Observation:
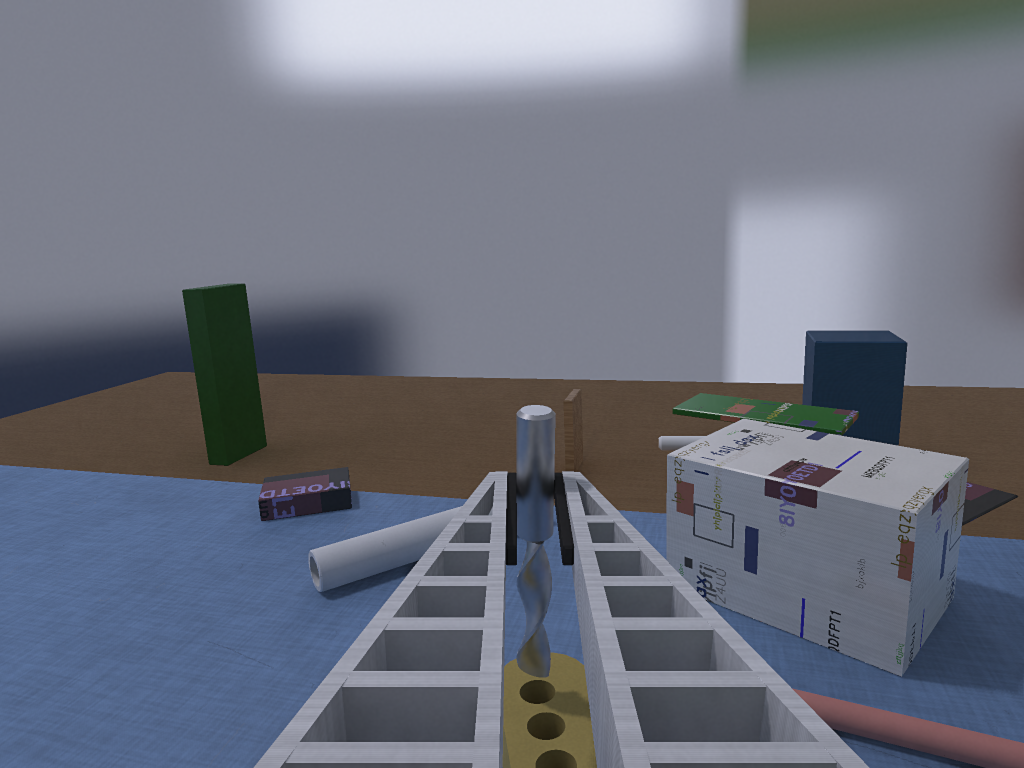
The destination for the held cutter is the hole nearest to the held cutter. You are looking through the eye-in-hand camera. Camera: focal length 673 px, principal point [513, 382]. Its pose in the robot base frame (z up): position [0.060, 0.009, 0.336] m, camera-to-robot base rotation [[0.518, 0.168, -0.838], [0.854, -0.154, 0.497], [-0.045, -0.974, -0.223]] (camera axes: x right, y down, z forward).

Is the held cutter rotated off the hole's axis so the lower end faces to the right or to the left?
Left

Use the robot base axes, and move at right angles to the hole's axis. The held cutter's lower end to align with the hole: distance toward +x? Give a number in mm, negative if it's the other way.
0.4

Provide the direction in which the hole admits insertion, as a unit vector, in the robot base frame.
[0.00, 0.00, -1.00]

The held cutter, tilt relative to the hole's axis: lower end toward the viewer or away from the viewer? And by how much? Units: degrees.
4 deg away

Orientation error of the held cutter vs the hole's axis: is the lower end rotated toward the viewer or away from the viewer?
Away

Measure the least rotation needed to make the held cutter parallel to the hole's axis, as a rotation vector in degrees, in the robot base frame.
[0, -5, 0]
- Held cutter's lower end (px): [533, 670]
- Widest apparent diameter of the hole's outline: 36 px
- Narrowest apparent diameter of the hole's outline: 24 px
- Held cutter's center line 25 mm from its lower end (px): [534, 590]
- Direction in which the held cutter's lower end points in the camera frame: [0.00, 0.96, 0.29]
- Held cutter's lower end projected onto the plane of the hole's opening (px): [534, 691]
